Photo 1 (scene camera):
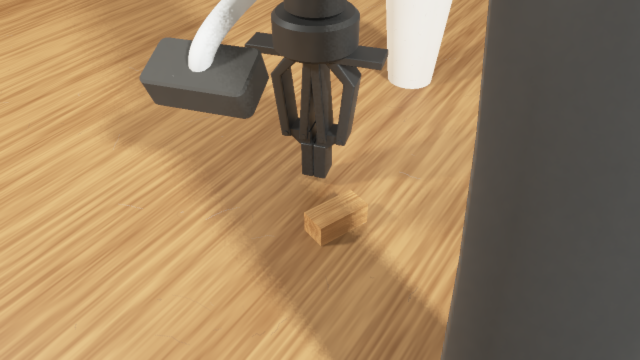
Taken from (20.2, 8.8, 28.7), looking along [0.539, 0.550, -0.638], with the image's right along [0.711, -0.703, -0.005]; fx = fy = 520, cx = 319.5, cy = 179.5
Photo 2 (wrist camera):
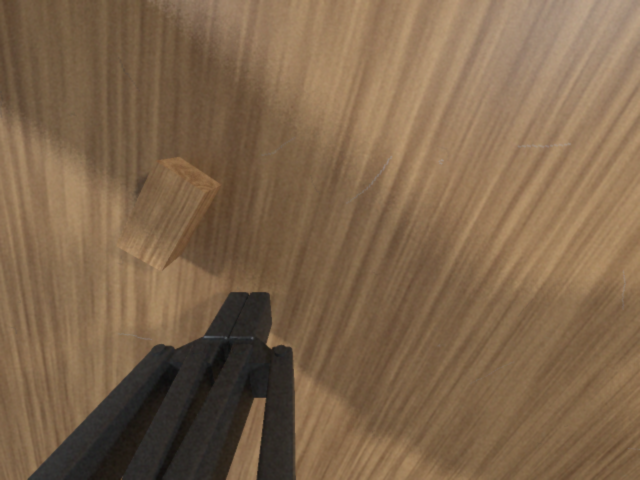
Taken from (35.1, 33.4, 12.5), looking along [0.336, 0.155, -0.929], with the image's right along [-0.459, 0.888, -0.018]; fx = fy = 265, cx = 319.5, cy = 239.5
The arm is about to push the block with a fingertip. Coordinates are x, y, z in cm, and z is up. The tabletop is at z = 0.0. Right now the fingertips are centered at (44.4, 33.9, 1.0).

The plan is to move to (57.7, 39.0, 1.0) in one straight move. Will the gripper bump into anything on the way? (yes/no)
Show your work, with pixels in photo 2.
Path of the gripper's tip: (251, 308) to (247, 470)
Height above the table: 1.0 cm to 1.0 cm
Nothing is in the way.
Answer: no

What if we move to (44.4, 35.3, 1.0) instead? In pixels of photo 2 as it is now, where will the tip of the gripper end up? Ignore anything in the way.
(274, 318)

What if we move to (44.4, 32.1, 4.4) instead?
(186, 344)

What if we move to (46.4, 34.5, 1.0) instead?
(247, 339)
